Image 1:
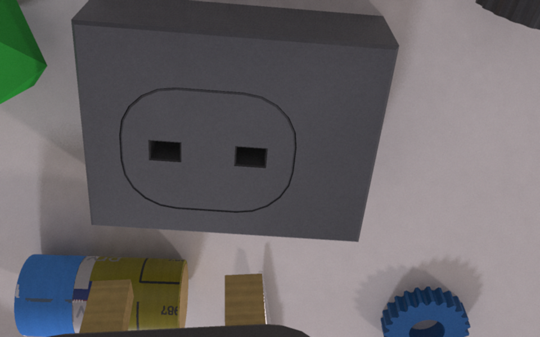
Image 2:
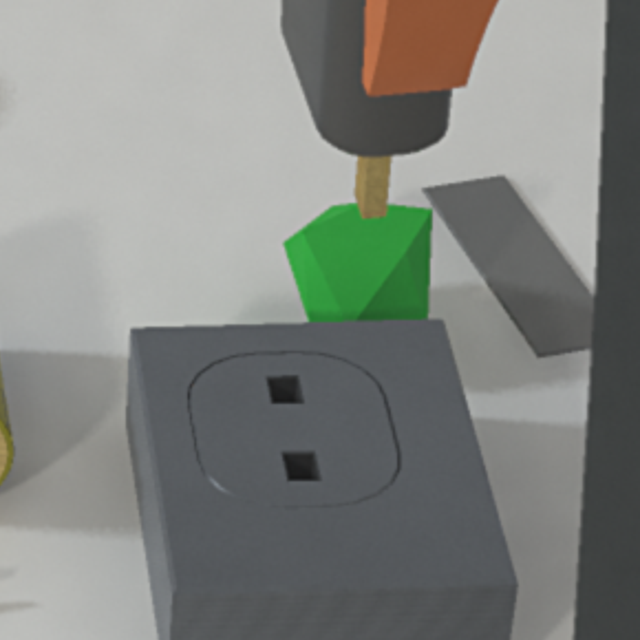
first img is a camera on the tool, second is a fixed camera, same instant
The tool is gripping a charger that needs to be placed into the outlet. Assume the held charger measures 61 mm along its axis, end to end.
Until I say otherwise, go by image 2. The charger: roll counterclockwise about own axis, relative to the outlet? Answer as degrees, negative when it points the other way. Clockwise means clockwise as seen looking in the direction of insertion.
5
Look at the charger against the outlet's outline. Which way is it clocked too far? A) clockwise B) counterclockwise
B
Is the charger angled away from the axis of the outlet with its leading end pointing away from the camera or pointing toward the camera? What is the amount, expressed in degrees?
Away, 4°
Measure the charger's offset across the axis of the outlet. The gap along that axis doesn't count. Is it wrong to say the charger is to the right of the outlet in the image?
No
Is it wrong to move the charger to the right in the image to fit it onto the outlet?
Yes
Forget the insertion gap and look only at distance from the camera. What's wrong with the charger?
Too far from the camera.
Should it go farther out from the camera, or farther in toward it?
Farther in toward the camera, 1.6 mm.
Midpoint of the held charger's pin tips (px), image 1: [179, 283]
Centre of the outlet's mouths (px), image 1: [208, 154]
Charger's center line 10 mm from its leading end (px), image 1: [175, 329]
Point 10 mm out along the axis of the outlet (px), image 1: [204, 175]
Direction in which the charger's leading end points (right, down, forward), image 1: [-0.07, -0.55, 0.83]
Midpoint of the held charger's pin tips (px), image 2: [355, 167]
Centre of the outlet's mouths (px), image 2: [293, 427]
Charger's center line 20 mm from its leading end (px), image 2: [363, 71]
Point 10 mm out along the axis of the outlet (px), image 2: [296, 382]
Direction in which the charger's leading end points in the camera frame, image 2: [0.02, 0.74, 0.67]
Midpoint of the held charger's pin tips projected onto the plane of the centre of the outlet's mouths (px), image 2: [331, 425]
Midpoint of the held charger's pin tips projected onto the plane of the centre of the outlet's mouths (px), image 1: [207, 130]
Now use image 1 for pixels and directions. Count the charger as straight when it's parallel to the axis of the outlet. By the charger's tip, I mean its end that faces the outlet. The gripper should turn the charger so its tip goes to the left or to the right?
So the tip goes to the right.
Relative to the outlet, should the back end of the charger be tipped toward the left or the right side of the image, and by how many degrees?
Toward the left side, 4 degrees
